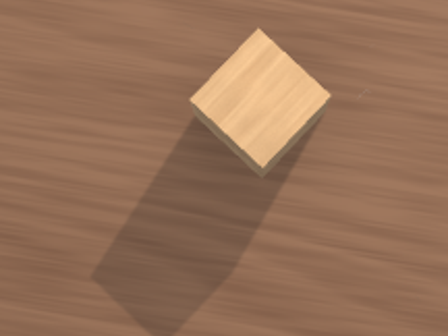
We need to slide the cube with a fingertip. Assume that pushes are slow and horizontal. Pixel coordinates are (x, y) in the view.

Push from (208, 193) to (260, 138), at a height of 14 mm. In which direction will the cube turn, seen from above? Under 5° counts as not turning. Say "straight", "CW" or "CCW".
CCW
